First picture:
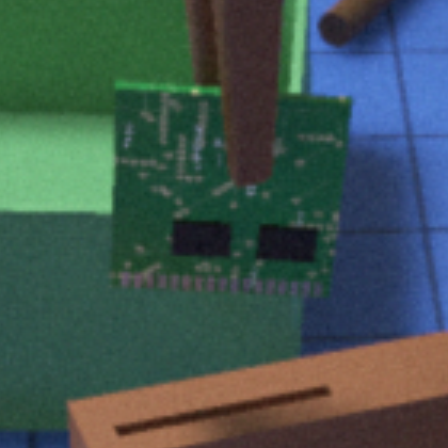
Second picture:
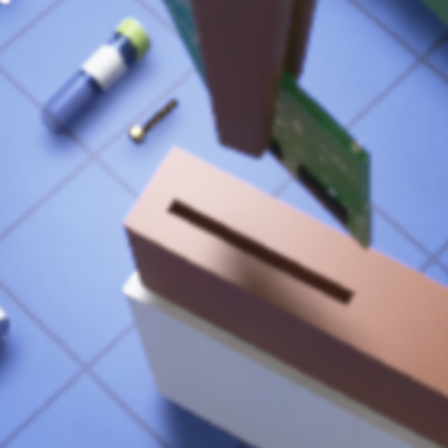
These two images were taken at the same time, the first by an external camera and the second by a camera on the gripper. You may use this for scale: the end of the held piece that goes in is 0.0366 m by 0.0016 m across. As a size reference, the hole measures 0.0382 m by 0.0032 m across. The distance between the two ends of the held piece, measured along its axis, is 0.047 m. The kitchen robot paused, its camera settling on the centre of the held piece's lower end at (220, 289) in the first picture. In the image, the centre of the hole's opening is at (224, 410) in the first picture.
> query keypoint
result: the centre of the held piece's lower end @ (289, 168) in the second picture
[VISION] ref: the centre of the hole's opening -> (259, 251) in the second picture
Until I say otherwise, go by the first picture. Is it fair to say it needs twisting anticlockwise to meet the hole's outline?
Yes
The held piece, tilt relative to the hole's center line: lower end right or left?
Left
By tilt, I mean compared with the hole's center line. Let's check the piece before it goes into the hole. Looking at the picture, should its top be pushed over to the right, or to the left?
Left
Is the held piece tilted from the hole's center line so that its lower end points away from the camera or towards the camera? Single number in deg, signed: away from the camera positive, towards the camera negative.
15.8
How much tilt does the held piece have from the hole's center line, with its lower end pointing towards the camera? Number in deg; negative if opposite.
-15.8
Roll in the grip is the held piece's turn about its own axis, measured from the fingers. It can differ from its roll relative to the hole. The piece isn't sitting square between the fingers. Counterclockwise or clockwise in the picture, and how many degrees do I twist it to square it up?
Counterclockwise, 24.1°
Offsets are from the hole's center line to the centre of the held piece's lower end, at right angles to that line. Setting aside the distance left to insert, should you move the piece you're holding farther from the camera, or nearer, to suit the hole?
Nearer
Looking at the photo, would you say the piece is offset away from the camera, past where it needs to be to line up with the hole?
Yes
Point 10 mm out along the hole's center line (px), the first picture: (223, 362)
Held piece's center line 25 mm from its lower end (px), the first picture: (228, 187)
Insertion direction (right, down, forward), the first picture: [-0.06, 0.80, 0.59]
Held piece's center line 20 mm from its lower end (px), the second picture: (275, 126)
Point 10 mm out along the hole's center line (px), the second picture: (260, 225)
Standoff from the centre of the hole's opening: 0.0205 m
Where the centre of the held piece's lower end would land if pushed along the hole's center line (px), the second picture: (284, 228)
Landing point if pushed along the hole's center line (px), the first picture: (223, 388)
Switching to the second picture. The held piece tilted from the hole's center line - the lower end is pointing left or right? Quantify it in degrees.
Right, 7.3°
